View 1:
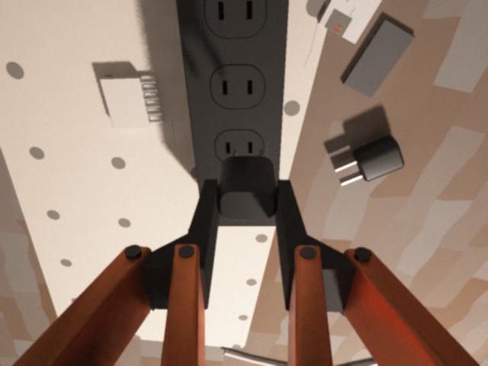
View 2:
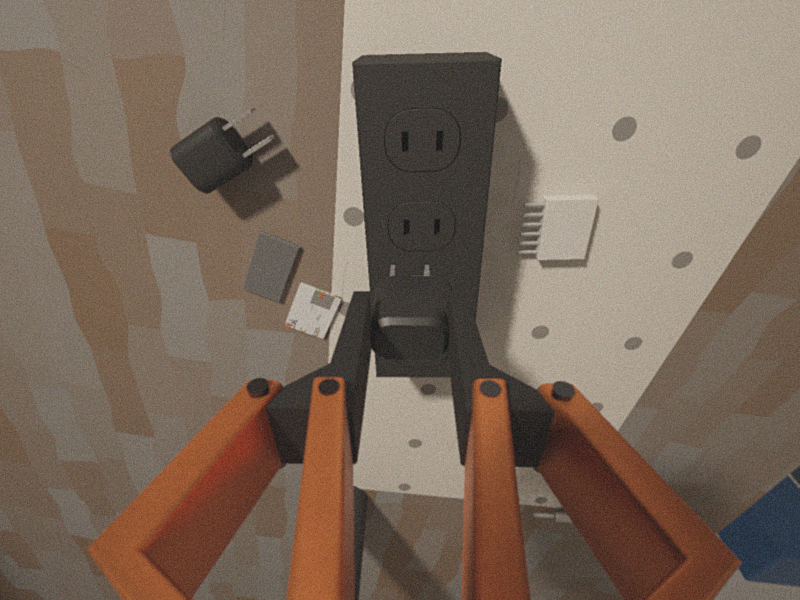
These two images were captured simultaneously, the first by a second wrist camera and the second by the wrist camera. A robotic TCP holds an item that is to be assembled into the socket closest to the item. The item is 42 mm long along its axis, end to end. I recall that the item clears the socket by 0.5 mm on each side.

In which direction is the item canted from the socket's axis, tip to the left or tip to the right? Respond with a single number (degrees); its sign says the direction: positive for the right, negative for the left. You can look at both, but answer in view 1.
0

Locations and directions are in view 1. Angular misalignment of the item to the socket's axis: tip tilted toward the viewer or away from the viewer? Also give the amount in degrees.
0 deg

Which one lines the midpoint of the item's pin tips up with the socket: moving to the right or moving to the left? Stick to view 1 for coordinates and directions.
Left

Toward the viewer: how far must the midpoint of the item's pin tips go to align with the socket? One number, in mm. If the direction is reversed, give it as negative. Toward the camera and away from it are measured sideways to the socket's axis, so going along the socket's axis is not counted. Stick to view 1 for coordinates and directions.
-8.1
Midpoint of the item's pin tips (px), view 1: (247, 154)
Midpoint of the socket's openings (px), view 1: (239, 147)
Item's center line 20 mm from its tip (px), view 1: (247, 176)
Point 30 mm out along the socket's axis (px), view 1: (237, 175)
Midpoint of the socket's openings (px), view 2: (421, 227)
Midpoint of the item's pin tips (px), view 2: (409, 271)
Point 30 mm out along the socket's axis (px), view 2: (423, 262)
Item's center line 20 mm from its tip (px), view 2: (409, 301)
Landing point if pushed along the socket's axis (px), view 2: (410, 244)
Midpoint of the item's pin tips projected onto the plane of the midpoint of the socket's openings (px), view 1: (247, 134)
